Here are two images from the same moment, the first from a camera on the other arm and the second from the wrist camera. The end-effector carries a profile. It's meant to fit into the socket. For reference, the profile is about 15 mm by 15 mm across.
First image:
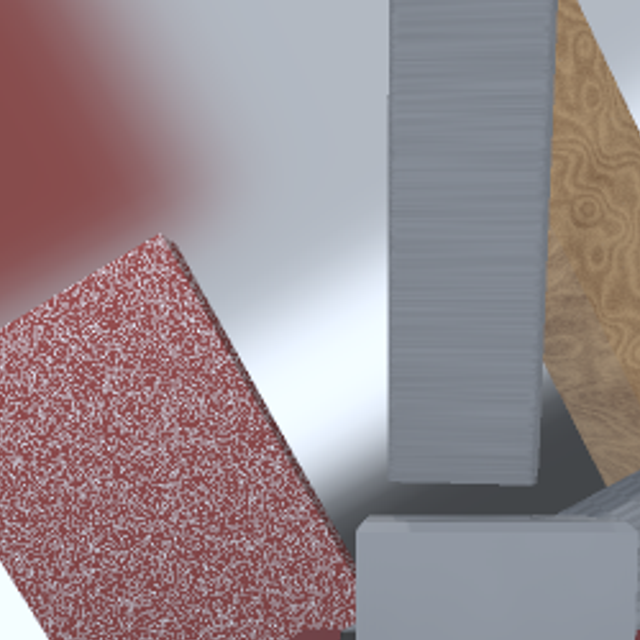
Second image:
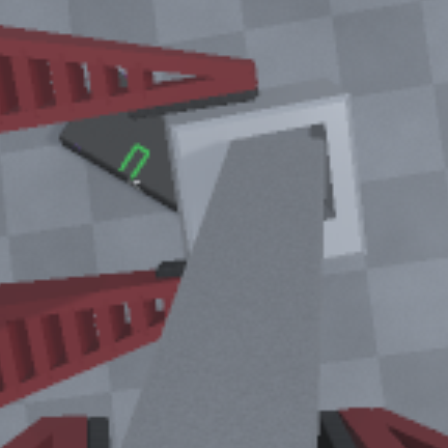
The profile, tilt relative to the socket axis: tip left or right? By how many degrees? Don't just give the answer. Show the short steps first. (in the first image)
Tip at (466, 472)
30 mm back along its center line: (473, 167)
If it were straight, that would be at (468, 176)
The difference has a component of 3.9 px right
At about 9.98 px/mm, that's 3.9 / 9.98 = 0.4 mm
Its back end leans asin(0.4 / 30) = 1° that way, so its tip points left
Answer: left, 1°
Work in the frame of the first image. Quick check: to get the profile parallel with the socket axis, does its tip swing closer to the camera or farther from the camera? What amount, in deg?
closer, 9°
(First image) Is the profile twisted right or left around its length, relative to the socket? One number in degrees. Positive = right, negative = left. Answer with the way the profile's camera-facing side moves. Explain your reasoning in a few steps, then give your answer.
Across its tip, its midline runs from (395, 470) to (537, 473)
Matched to the socket, that would run from (395, 472) to (536, 472)
So it's rolled about 9° left
Answer: -9
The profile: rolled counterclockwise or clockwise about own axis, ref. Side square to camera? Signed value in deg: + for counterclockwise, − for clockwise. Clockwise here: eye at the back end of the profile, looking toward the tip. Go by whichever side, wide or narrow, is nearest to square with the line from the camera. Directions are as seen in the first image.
-5
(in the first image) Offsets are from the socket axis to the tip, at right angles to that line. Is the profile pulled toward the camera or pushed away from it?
pulled
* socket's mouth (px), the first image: (466, 517)
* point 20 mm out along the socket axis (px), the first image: (468, 327)
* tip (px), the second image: (276, 185)
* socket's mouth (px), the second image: (282, 179)
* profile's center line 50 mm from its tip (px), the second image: (262, 267)
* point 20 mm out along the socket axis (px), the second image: (300, 203)
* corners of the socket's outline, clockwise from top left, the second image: (228, 140), (325, 122), (336, 218), (241, 235)
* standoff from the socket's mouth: 4.8 mm
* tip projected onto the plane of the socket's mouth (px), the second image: (272, 180)
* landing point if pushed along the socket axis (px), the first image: (465, 518)
